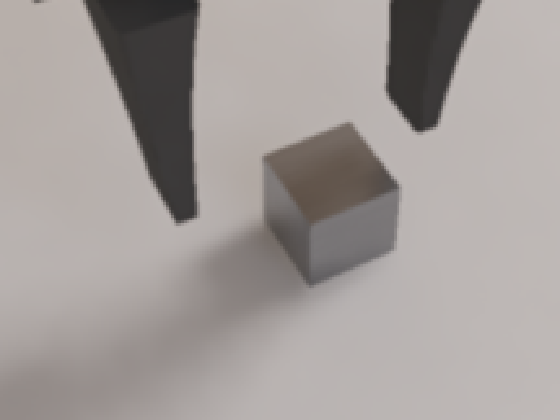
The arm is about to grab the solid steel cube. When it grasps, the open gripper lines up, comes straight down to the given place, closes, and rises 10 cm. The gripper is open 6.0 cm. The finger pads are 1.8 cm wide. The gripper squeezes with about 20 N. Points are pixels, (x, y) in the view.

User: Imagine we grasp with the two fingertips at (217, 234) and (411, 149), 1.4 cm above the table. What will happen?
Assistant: It's held firmly, and lifts cleanly.
